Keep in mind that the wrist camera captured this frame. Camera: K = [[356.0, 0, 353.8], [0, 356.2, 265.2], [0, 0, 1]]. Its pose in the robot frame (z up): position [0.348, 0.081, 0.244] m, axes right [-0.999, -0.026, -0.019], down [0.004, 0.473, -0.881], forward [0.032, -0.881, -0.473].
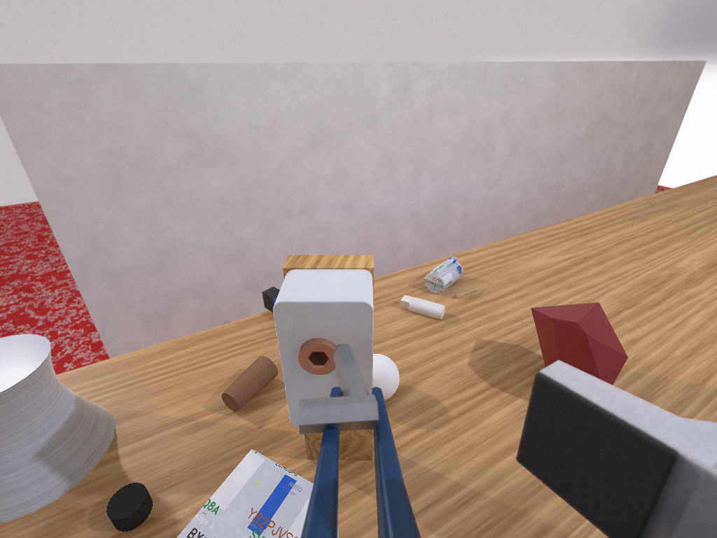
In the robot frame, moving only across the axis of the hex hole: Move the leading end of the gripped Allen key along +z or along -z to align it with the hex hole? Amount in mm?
-z, 11.0 mm
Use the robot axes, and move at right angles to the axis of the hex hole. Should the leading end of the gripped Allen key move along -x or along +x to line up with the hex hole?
+x
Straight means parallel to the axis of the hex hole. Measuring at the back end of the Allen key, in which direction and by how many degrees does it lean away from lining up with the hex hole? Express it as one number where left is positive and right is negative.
-6°
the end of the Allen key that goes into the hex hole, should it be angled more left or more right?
right
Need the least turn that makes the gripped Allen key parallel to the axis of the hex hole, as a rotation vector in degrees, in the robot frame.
[-22, 0, -9]
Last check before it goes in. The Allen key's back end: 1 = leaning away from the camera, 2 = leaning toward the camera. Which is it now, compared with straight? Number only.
2
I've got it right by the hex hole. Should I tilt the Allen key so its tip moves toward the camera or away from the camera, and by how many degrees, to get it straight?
Tip toward the camera, 23°
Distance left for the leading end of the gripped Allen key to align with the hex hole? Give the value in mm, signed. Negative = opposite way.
10.7
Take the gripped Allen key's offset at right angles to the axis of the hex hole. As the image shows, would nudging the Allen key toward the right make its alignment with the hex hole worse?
Yes
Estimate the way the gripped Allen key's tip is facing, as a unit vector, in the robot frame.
[0.16, -0.92, -0.37]
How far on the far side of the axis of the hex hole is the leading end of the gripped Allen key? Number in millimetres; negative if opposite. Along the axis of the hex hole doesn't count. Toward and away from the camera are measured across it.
-12.6
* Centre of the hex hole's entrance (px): (318, 359)
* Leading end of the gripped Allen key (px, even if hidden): (343, 352)
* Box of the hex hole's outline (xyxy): [308, 353, 328, 366]
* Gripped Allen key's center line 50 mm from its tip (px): (359, 411)
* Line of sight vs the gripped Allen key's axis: 21 degrees
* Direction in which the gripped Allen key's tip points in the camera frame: [-0.13, -0.11, 0.99]
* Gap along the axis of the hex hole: 7.2 mm
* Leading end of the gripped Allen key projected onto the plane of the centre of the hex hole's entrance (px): (344, 341)
